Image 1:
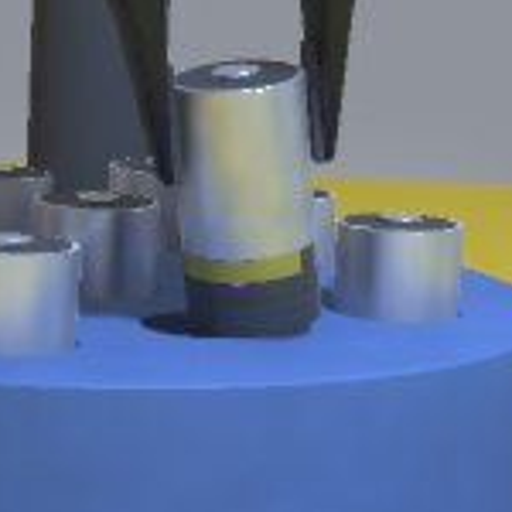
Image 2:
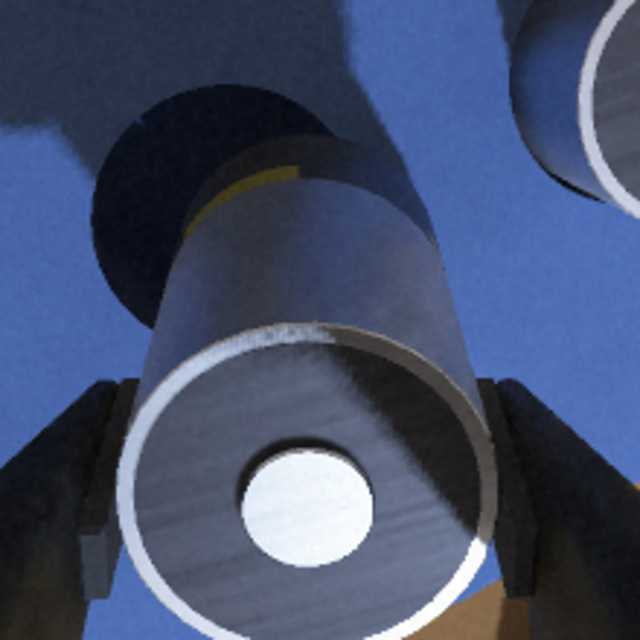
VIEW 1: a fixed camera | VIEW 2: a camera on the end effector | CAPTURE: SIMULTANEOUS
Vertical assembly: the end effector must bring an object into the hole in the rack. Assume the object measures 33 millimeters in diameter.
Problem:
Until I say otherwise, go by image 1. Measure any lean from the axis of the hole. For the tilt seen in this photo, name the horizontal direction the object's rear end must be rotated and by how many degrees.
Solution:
Right, 7°
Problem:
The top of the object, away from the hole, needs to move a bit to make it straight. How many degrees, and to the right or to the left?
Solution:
7° to the right
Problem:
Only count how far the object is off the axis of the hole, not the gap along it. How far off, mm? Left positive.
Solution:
-10.6 mm
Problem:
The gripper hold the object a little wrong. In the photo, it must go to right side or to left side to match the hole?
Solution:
Left side
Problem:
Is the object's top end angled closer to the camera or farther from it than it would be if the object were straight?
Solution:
It's angled closer to the camera.
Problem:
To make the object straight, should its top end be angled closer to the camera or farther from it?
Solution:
It should be angled farther from the camera.
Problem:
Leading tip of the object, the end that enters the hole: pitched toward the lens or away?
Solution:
Away
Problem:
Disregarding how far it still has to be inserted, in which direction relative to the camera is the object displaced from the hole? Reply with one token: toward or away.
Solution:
toward
